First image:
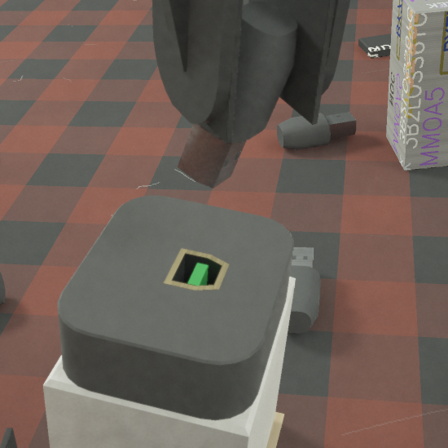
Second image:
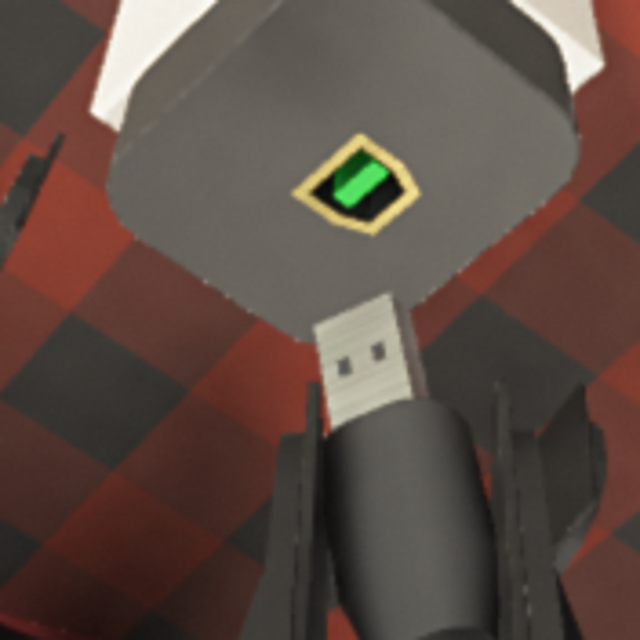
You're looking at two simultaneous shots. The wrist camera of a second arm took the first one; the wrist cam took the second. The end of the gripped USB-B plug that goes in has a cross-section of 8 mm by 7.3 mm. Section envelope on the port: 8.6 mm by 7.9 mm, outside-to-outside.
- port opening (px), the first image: (198, 271)
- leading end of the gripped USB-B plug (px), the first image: (205, 171)
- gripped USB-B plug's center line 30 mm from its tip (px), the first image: (264, 26)
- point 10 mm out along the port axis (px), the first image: (200, 229)
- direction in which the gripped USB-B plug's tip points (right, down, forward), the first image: [-0.33, 0.70, 0.63]
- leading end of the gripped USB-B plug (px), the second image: (369, 324)
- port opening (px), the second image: (361, 189)
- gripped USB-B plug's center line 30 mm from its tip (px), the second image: (432, 637)
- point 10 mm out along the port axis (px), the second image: (359, 251)
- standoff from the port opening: 21.6 mm
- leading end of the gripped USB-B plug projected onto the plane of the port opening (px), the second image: (371, 179)
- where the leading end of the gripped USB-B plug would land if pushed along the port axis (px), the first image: (200, 265)
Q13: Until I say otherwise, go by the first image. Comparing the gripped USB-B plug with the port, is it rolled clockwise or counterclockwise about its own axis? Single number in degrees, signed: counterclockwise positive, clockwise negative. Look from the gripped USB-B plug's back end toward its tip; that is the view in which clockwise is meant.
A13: -19.8
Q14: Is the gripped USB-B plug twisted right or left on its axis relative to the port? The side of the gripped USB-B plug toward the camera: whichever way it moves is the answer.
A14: left
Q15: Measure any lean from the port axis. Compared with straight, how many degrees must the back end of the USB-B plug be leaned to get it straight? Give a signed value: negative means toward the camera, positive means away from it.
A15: +5.8°
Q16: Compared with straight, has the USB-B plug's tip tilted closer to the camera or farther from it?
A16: Farther from the camera.
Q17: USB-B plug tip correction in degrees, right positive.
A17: 14.9
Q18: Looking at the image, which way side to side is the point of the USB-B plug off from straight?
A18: Left
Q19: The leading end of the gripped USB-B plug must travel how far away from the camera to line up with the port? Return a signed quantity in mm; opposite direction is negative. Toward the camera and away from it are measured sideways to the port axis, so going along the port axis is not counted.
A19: -1.7
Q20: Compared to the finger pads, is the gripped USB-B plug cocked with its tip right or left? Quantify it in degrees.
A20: left, 10.2°
